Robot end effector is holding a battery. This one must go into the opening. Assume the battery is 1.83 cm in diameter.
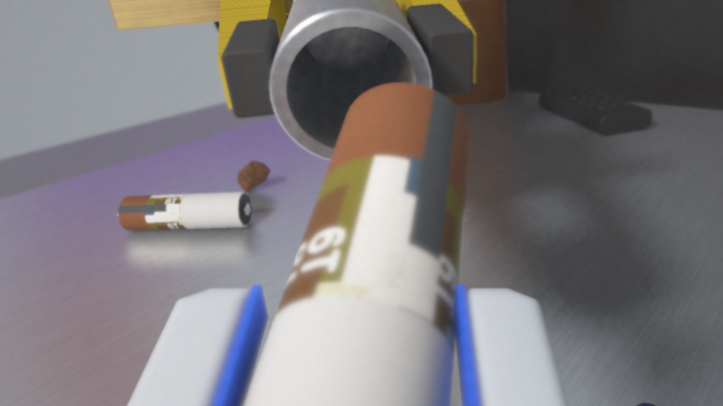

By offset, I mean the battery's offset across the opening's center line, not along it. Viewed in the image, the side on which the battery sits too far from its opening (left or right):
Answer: Right

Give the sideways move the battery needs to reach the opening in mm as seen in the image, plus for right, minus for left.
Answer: -6.9 mm

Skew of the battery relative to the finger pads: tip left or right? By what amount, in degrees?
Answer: Right, 7.8 degrees

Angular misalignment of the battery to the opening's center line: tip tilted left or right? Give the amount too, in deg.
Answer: Right, 16.6 degrees

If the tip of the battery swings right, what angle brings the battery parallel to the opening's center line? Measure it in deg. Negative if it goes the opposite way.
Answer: -16.6

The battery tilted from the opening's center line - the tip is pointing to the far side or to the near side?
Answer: Near side

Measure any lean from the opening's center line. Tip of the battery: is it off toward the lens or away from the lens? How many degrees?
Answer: Toward the lens, 13.2°

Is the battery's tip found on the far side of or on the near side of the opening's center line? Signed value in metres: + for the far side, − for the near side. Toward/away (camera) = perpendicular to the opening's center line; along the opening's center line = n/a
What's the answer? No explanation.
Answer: 0.0041

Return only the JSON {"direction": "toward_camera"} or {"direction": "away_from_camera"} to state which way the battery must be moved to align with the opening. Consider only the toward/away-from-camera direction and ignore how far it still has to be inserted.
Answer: {"direction": "toward_camera"}

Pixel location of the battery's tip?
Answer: (407,133)

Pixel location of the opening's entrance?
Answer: (352,92)

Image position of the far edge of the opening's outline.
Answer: (365,149)

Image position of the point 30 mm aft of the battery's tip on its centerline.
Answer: (369,314)

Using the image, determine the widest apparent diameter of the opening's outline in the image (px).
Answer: 130 px

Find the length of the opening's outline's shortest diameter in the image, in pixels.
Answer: 123 px

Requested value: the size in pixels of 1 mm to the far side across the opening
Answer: 6.0

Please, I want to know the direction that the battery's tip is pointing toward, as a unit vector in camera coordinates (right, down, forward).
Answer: [0.14, -0.69, 0.71]

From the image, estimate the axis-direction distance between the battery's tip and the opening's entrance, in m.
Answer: 0.0102 m

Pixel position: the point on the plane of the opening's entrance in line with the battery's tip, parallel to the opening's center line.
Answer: (399,108)

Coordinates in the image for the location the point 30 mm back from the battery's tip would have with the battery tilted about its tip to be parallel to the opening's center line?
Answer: (444,261)
